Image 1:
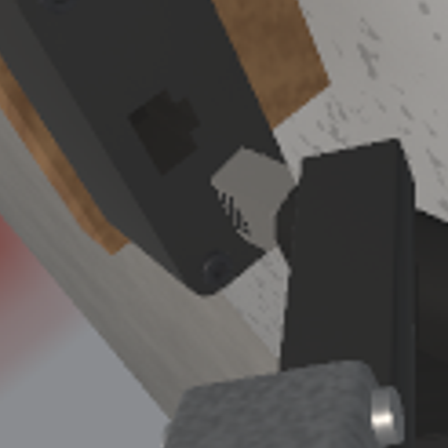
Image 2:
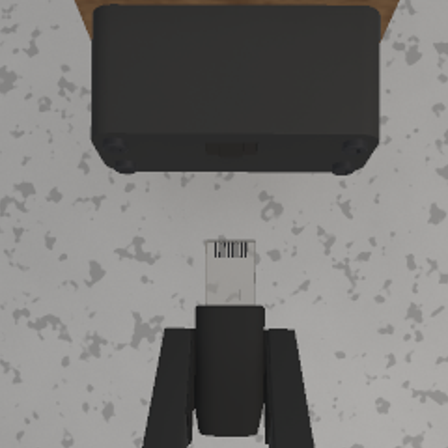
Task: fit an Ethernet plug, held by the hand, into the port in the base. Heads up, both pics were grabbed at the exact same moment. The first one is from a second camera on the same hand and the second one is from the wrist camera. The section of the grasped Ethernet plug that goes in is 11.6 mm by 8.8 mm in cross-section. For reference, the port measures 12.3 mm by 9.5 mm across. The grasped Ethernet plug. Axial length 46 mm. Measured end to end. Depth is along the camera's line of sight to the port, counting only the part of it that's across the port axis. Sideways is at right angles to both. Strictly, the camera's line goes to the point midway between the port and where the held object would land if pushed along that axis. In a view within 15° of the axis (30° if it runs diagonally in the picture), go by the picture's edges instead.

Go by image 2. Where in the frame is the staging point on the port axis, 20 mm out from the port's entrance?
[230, 233]
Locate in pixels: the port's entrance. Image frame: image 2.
[231, 148]
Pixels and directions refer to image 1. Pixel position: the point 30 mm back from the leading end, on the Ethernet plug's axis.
[397, 269]
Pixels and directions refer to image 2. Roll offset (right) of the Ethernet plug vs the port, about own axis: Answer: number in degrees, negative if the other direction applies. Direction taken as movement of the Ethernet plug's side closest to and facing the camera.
0
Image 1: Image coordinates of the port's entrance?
[163, 133]
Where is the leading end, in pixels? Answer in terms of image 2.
[230, 241]
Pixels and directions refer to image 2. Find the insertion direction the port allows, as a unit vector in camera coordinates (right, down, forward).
[0.01, -1.00, 0.00]
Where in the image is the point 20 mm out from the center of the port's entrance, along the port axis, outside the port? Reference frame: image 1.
[237, 183]
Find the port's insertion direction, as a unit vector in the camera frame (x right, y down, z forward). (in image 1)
[-0.63, -0.44, 0.64]
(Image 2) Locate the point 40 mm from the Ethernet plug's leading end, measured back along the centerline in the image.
[228, 408]
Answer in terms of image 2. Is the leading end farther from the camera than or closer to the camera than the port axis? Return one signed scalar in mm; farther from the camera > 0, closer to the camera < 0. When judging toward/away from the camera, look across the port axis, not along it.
-0.8
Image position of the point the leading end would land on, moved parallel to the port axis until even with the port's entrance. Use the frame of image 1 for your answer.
[159, 135]
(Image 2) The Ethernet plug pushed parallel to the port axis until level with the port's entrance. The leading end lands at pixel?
[231, 147]
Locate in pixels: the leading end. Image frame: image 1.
[240, 192]
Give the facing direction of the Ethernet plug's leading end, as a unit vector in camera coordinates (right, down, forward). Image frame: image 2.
[0.01, -0.99, -0.11]
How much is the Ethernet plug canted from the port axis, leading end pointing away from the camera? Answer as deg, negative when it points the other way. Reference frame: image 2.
-7
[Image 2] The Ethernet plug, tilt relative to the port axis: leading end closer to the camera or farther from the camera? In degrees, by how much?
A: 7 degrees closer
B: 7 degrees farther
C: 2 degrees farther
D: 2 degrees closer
A
